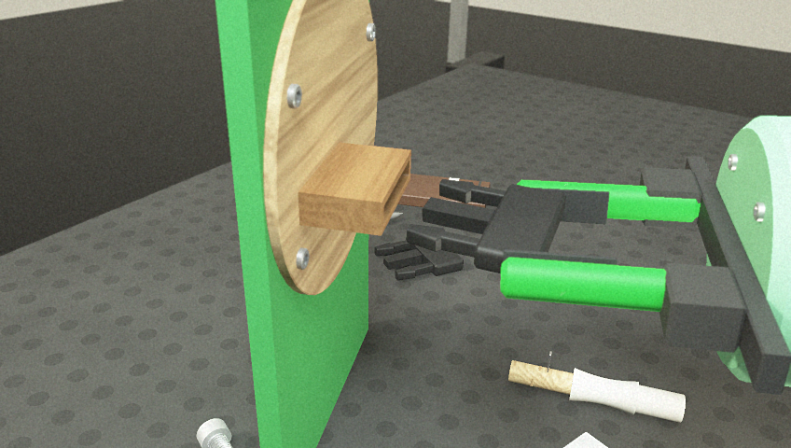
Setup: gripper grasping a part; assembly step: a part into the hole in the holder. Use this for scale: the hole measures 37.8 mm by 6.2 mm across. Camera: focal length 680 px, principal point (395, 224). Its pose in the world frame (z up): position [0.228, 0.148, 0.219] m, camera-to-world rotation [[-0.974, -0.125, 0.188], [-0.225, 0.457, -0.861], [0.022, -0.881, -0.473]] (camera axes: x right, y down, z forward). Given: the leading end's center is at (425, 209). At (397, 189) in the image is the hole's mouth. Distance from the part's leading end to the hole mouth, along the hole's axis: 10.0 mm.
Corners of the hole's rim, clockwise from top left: (409, 159), (408, 175), (383, 224), (383, 206)
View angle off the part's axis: 73 degrees
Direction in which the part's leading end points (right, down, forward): [-0.92, -0.20, 0.34]
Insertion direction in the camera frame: [-0.97, -0.13, 0.19]
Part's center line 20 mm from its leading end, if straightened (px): (486, 216)
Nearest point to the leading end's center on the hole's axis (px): (427, 193)
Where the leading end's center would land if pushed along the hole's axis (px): (396, 205)

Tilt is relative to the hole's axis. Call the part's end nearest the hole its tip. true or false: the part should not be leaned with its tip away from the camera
true

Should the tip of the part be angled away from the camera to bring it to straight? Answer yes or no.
no

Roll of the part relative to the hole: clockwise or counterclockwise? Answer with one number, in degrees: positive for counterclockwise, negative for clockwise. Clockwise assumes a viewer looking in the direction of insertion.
6

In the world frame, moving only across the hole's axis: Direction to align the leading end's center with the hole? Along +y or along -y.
-y

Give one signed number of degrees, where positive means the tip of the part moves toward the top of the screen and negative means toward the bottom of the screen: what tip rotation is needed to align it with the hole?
-4

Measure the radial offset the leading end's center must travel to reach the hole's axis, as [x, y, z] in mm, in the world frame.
[0.0, -1.5, 5.0]

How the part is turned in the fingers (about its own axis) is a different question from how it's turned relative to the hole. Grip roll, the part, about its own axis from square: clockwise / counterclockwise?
Counterclockwise

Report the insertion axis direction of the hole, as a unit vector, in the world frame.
[1.00, 0.00, 0.00]

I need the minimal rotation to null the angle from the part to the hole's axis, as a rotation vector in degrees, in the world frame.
[0, 0, 10]
